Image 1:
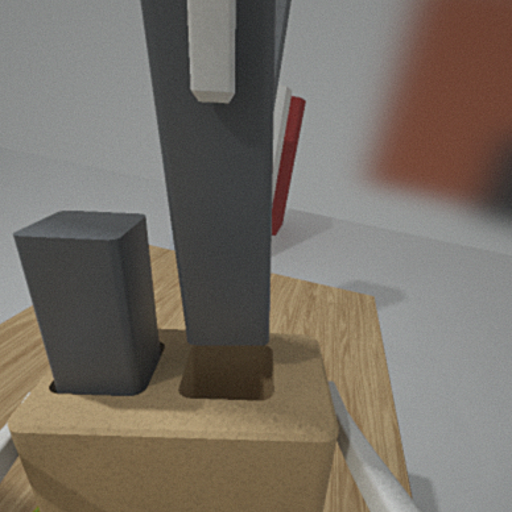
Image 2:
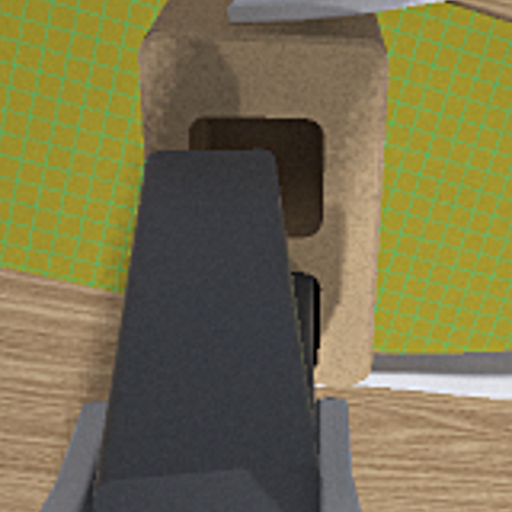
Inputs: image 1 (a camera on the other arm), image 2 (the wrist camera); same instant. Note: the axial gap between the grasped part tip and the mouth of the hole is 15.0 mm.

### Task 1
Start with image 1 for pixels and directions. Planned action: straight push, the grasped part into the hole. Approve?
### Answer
No. Swing the grasped part's rear end 3 degrees right and 5 degrees away from the camera, pivoting on its tip. Move the grasped part 9 mm toward the camera. Then slide it straight in.
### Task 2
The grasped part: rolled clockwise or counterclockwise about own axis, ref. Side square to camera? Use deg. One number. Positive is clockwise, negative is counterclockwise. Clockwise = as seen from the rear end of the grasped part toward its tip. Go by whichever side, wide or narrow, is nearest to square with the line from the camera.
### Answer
7
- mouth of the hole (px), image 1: (229, 368)
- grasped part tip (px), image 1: (231, 320)
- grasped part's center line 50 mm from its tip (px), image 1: (224, 186)
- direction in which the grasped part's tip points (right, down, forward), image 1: [-0.01, 0.84, 0.54]
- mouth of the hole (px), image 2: (257, 179)
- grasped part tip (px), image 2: (212, 206)
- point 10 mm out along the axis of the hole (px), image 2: (255, 196)
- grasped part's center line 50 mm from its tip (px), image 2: (212, 337)
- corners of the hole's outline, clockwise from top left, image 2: (187, 115), (325, 119), (322, 237), (192, 236)
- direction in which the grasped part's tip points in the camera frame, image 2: [-0.20, -0.46, 0.87]
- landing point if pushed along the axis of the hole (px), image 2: (218, 179)
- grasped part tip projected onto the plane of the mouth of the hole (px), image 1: (231, 353)
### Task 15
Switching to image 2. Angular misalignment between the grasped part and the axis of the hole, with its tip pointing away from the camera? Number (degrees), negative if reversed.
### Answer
-1
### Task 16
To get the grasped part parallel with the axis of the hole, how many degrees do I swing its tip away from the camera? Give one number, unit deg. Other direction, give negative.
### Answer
1
